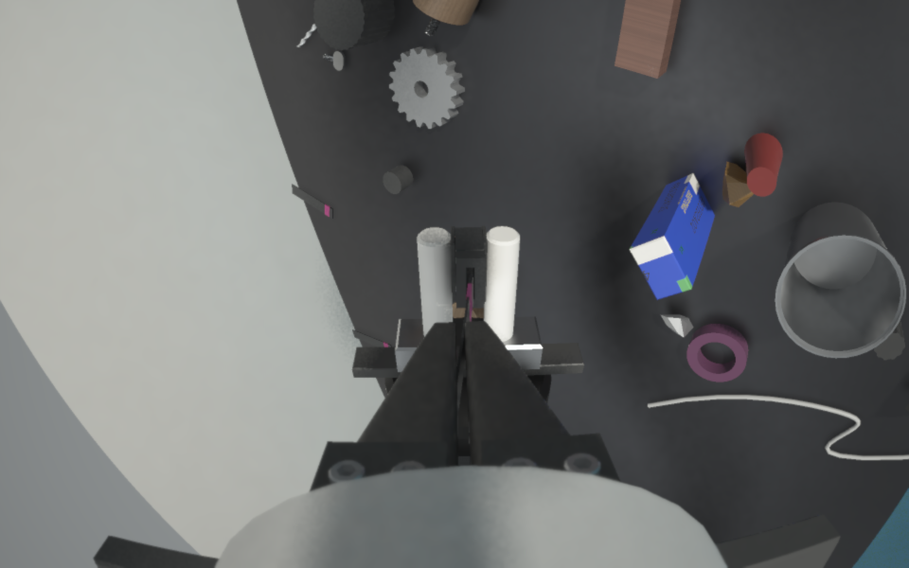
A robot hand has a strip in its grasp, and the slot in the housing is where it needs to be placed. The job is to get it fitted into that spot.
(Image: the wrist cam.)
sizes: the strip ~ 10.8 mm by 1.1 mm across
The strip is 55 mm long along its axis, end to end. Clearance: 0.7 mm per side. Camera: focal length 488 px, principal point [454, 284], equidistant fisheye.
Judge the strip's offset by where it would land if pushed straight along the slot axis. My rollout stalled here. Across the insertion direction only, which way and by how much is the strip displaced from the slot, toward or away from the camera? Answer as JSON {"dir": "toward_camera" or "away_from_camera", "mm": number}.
{"dir": "toward_camera", "mm": 2.6}
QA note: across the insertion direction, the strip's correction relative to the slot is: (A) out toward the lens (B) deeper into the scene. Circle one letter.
B
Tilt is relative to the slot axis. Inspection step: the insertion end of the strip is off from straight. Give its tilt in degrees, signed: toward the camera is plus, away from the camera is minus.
9°
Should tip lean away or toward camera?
away
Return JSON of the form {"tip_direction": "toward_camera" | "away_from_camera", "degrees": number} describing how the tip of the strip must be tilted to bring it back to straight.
{"tip_direction": "away_from_camera", "degrees": 9}
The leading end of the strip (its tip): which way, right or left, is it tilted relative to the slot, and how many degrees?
Right, 8°
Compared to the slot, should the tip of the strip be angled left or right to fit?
Left.
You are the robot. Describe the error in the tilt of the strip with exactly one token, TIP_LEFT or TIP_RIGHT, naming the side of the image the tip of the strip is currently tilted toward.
TIP_RIGHT
